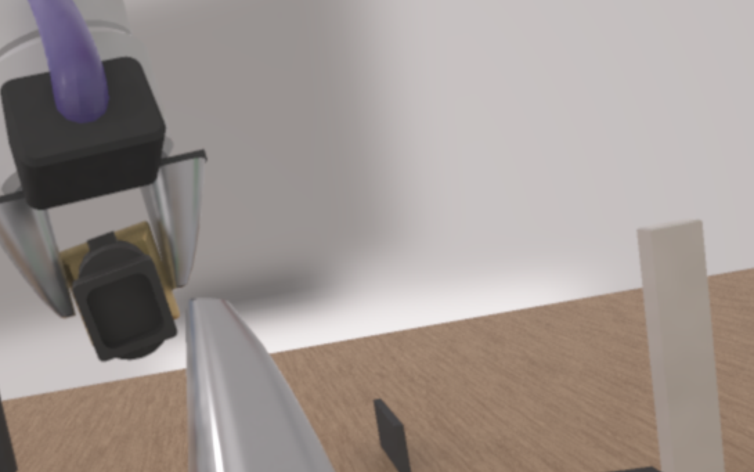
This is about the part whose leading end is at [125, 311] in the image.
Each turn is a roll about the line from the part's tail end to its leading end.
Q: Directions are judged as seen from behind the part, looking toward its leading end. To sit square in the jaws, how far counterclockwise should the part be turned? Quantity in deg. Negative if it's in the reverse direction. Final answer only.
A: +8
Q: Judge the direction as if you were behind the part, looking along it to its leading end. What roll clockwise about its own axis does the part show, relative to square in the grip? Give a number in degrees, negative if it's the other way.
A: +8
